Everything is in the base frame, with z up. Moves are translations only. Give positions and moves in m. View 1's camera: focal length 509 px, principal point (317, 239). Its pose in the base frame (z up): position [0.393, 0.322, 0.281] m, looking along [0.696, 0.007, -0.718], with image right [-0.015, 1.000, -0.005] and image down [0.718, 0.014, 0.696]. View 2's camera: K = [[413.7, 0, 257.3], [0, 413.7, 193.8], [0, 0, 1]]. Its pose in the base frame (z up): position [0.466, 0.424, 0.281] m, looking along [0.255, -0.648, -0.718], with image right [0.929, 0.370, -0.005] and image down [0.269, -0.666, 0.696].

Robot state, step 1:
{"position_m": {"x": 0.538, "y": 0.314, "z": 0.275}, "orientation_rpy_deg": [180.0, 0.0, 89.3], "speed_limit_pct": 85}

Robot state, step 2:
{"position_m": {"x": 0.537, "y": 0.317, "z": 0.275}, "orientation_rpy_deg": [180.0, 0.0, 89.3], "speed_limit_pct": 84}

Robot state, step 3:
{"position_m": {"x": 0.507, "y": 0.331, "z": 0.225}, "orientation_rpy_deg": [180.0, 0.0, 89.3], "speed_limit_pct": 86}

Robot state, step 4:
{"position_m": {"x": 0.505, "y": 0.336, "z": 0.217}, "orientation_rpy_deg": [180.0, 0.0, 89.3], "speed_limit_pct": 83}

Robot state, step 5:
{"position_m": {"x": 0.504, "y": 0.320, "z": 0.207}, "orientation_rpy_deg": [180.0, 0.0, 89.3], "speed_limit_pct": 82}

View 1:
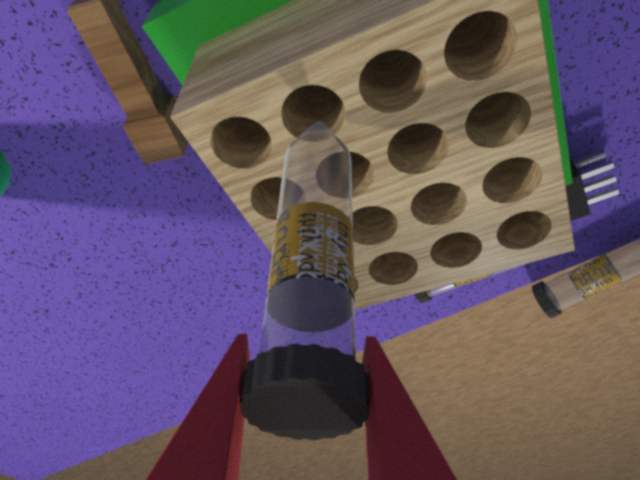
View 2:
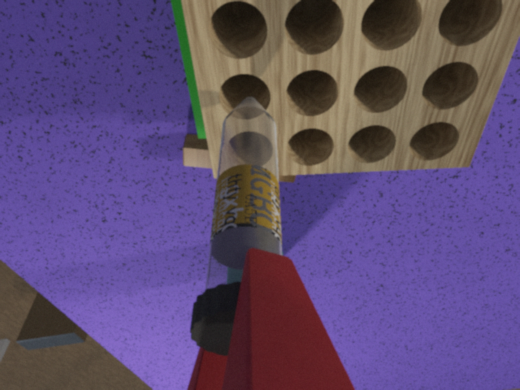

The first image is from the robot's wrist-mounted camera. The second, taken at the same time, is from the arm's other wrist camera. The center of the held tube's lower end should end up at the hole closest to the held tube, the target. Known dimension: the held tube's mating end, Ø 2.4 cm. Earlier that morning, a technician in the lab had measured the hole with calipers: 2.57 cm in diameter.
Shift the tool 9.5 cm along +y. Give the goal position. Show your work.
Now at {"x": 0.504, "y": 0.320, "z": 0.207}
Move by {"x": 0.000, "y": 0.095, "z": 0.000}
x: 0.504 + 0.000 = 0.504
y: 0.320 + 0.095 = 0.415
z: 0.207 + 0.000 = 0.207
=> {"x": 0.504, "y": 0.415, "z": 0.207}

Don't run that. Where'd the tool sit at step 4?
{"x": 0.505, "y": 0.336, "z": 0.217}
